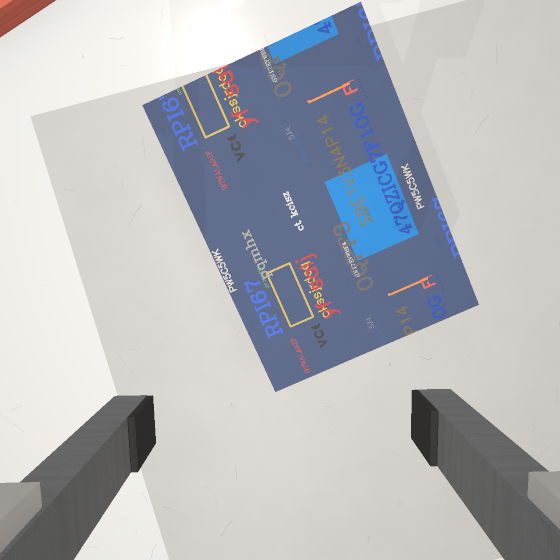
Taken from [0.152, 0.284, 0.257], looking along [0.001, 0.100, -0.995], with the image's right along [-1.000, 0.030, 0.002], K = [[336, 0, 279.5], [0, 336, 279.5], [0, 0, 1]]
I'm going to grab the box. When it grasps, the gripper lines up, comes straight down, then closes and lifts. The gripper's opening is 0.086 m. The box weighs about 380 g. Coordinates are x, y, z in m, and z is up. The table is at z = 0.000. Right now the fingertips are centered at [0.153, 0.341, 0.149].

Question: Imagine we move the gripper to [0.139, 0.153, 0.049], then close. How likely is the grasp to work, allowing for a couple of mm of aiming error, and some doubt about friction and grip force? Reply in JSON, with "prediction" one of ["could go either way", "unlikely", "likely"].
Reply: {"prediction": "unlikely"}

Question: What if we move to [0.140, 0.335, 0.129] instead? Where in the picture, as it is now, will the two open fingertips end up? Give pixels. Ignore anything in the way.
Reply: [203, 378] and [422, 373]

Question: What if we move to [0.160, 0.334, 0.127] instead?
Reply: [156, 374] and [371, 370]

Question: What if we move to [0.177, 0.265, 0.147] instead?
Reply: [66, 193] and [335, 188]
